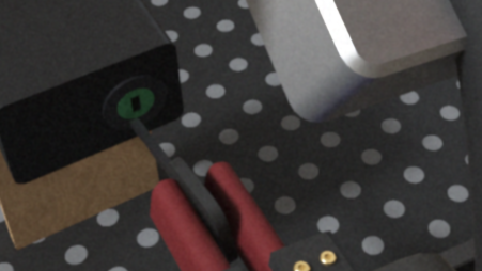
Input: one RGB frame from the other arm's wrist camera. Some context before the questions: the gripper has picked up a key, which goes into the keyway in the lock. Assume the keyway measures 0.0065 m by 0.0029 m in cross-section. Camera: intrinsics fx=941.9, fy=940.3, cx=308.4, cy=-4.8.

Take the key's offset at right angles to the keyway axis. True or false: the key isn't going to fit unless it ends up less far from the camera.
True
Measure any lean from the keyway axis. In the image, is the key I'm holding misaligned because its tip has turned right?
No
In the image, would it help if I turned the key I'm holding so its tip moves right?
Yes
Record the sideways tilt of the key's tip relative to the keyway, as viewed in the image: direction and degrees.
Left, 5°
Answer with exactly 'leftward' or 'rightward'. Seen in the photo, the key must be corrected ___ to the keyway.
rightward
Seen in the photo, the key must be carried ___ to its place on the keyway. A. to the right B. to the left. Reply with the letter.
A
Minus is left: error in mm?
-3.5 mm
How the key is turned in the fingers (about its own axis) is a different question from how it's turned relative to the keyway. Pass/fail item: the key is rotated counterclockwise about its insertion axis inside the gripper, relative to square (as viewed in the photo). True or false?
True
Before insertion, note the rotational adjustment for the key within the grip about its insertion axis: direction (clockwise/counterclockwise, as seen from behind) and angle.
Clockwise, 17°
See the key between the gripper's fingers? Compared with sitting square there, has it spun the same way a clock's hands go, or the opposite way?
It has spun the opposite way to a clock's hands, by 17°.
